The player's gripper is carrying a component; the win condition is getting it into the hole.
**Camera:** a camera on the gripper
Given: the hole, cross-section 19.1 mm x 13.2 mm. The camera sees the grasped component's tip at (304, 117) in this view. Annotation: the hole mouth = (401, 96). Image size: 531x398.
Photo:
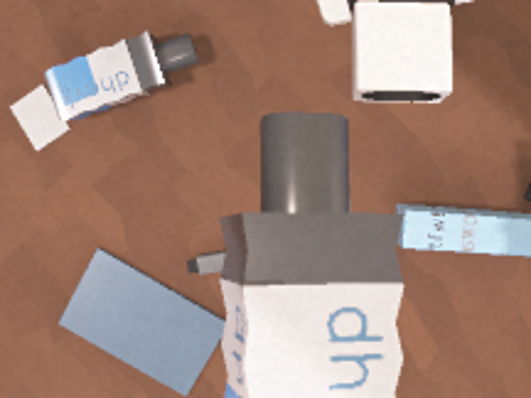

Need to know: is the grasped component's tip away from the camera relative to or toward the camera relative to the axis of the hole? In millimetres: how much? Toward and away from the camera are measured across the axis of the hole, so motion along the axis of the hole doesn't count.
Unclear from this view: somewhere between 32.0 mm toward and 18.0 mm toward. I'd look again from closer, or from another side.
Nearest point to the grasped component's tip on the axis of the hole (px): (402, 134)
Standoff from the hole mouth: 9.4 mm
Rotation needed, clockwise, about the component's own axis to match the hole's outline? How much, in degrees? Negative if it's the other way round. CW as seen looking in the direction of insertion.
-14.2
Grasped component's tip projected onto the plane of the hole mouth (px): (304, 72)
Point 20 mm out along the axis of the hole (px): (402, 179)
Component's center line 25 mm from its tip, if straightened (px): (305, 240)
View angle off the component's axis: 80.8 degrees
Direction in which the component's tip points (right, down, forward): [-0.01, -0.99, -0.15]
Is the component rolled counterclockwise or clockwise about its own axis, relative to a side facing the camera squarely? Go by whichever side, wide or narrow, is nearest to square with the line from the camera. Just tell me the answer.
Clockwise
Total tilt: 0.0 degrees
